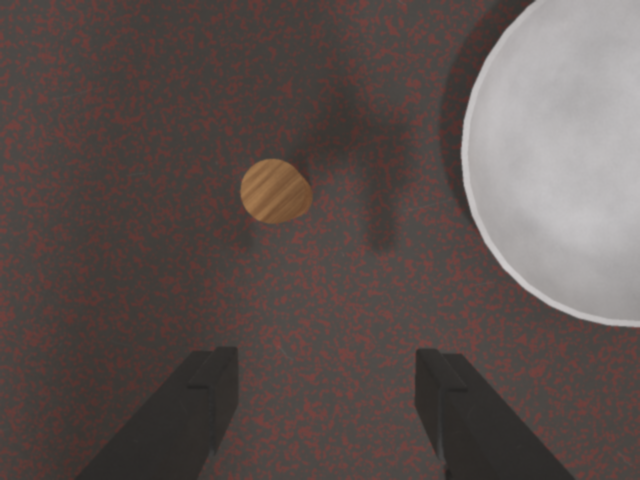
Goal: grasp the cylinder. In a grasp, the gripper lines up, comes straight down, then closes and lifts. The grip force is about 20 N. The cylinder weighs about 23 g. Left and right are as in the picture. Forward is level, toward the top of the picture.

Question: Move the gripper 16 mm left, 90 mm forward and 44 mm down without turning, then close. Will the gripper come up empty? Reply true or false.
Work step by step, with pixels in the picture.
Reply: Open fingertips: (218, 130) and (359, 130)
Their height above the table: 61 mm
Way in: clear.
Between the pads: nothing. They close 6 mm to the side of it.
Answer: true

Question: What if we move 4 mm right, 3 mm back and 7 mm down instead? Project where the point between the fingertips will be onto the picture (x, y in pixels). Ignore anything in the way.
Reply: (336, 378)

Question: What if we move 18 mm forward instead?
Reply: (326, 326)

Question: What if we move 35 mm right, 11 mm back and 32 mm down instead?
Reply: (411, 372)
